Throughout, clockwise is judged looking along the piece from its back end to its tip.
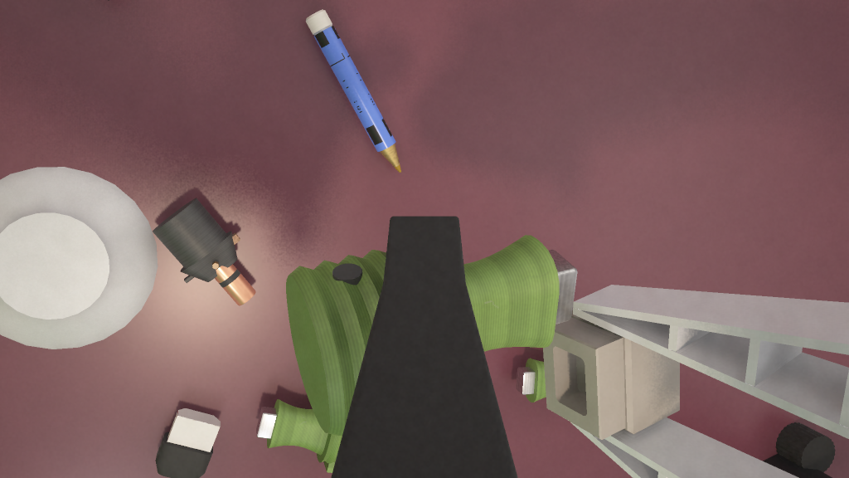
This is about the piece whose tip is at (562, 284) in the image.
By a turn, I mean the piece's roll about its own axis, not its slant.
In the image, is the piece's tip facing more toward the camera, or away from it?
away
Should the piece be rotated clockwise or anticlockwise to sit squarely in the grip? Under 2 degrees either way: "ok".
ok
